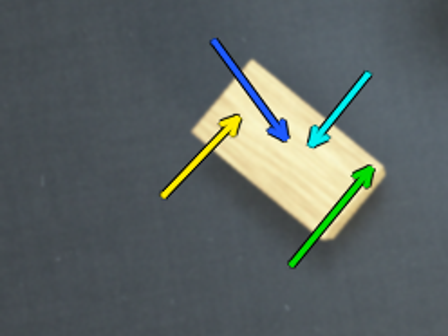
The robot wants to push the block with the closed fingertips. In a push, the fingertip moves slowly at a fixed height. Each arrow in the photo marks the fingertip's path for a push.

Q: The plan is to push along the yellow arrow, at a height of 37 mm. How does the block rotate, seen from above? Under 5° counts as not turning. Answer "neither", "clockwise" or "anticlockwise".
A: clockwise
